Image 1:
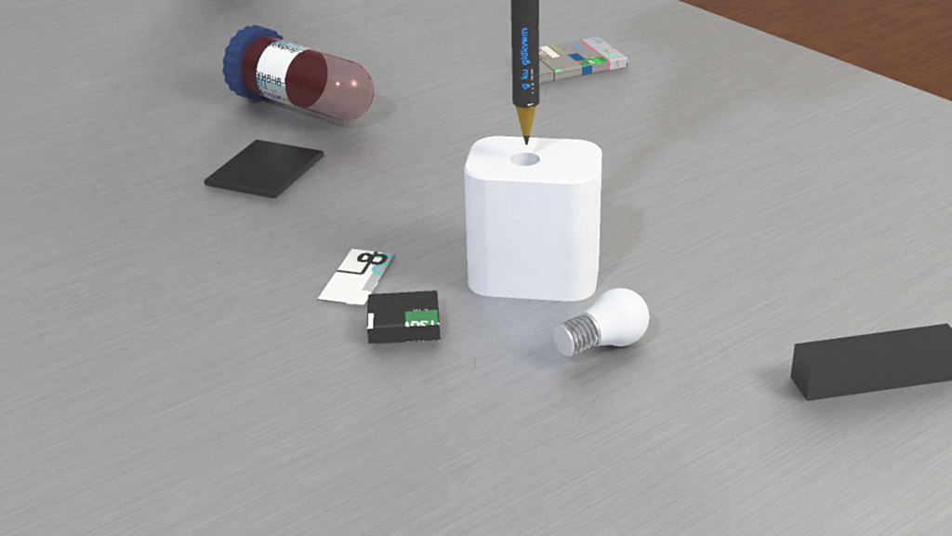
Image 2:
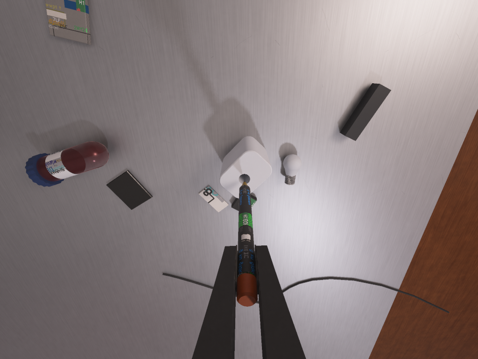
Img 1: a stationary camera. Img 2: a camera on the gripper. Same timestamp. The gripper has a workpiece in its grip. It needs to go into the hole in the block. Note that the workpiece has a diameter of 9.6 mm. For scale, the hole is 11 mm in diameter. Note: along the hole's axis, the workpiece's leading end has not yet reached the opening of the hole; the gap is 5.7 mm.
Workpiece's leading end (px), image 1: x=526, y=144
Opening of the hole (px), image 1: x=525, y=159
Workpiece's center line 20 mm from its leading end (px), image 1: x=526, y=93
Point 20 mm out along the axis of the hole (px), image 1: x=524, y=108
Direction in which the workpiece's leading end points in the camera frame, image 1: [0.03, 0.86, 0.52]
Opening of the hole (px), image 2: x=244, y=179
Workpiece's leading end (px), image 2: x=244, y=181
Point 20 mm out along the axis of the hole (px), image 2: x=244, y=189
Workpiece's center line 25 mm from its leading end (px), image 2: x=244, y=194
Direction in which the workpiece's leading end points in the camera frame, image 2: [0.01, -0.44, 0.90]
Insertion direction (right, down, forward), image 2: [0.01, -0.44, 0.90]
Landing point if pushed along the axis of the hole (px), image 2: x=244, y=178
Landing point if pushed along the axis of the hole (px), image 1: x=526, y=158
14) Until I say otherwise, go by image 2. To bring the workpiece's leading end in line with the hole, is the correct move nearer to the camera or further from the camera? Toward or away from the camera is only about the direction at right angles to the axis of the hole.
Further
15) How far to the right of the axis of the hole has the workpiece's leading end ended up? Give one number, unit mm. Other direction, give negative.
+0.1
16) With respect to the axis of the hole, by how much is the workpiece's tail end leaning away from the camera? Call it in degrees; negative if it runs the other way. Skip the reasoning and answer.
0
